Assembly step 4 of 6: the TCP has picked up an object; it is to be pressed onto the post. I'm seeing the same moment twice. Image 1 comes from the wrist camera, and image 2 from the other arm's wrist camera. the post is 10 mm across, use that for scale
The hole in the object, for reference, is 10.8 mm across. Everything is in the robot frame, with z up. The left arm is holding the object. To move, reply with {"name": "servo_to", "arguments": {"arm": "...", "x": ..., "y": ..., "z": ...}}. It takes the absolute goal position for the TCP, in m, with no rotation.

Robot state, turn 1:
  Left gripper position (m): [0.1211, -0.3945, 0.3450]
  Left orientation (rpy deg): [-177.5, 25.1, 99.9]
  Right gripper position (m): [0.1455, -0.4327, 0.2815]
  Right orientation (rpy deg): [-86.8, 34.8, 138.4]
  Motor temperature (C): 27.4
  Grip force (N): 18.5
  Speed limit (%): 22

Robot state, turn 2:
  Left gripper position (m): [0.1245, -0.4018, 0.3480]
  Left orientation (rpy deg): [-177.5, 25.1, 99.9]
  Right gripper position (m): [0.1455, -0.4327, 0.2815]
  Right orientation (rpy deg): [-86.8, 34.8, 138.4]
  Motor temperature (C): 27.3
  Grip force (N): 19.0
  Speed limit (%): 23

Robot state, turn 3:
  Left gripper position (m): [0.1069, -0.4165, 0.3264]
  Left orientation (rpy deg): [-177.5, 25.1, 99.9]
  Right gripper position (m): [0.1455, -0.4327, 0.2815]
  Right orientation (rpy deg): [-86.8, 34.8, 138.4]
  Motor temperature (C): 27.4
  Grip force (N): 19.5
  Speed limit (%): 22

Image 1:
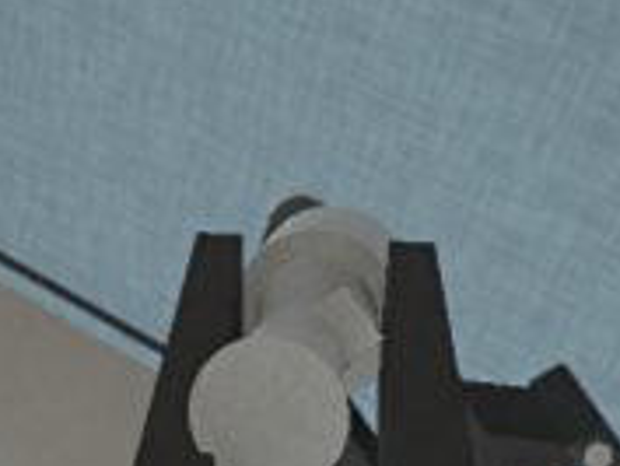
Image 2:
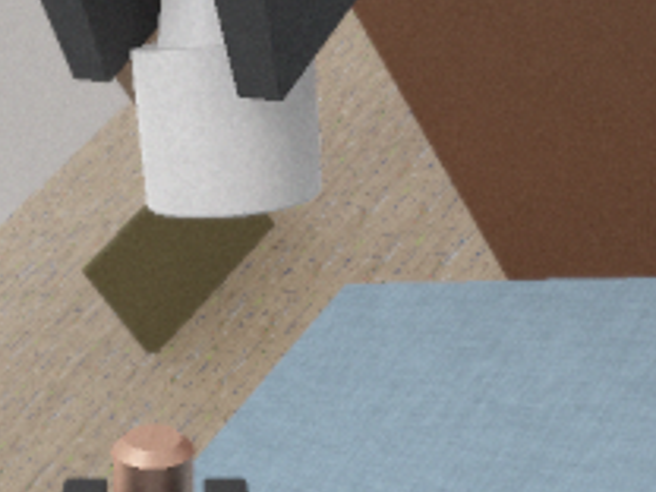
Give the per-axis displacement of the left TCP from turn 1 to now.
[-0.0142, -0.0220, -0.0186]
